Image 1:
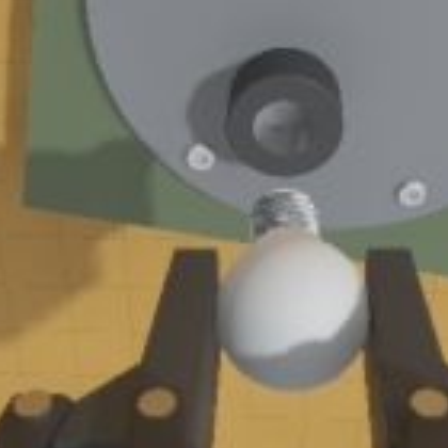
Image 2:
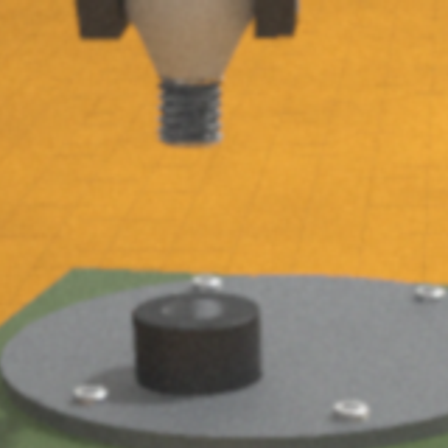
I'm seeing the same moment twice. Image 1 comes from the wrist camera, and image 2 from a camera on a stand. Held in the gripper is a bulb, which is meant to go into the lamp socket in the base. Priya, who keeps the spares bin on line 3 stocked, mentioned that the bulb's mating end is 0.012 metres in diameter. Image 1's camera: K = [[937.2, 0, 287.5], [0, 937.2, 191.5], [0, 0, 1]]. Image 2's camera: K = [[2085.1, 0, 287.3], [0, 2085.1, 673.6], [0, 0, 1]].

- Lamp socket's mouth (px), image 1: (284, 128)
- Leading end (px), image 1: (284, 214)
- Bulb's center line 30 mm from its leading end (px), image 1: (293, 328)
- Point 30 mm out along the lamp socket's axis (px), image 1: (284, 212)
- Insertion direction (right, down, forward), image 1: [0.00, -0.55, 0.83]
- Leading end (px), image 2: (189, 141)
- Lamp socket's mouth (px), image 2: (196, 309)
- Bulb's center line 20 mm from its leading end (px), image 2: (190, 26)
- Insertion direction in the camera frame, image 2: [0.02, 0.90, 0.44]
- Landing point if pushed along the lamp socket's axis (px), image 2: (196, 309)
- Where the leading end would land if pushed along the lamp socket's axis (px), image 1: (284, 128)
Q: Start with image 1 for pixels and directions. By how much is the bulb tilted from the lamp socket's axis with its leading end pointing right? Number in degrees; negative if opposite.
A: -3
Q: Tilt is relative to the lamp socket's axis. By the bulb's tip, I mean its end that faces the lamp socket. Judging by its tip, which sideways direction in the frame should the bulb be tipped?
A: Right
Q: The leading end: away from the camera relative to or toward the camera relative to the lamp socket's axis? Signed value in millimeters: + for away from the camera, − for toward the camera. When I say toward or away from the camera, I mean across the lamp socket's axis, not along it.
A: -0.1
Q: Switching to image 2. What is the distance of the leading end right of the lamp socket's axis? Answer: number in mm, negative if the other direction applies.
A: 0.0
